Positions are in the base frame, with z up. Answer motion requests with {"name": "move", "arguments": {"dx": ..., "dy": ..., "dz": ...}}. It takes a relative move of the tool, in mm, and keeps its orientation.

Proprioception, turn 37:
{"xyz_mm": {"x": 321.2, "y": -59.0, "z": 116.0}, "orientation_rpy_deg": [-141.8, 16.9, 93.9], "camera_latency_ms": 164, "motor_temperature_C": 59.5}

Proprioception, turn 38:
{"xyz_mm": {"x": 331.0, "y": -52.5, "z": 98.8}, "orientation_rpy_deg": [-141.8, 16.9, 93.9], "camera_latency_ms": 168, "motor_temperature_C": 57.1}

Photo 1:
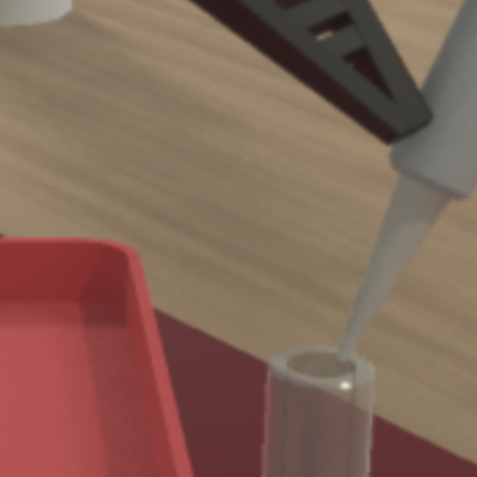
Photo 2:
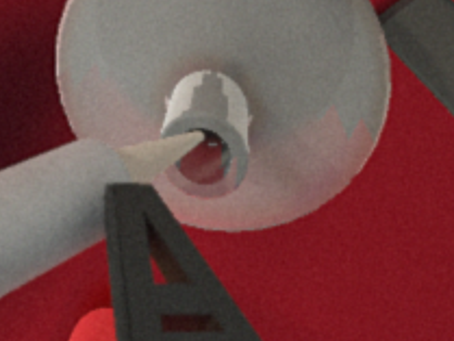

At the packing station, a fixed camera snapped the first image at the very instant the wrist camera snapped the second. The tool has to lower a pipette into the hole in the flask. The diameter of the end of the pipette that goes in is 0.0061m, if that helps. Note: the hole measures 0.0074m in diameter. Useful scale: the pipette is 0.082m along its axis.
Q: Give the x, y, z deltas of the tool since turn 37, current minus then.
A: {"x": 9.8, "y": 6.5, "z": -17.2}

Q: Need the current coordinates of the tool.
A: {"x": 331.0, "y": -52.5, "z": 98.8}

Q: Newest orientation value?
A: [-141.8, 16.9, 93.9]
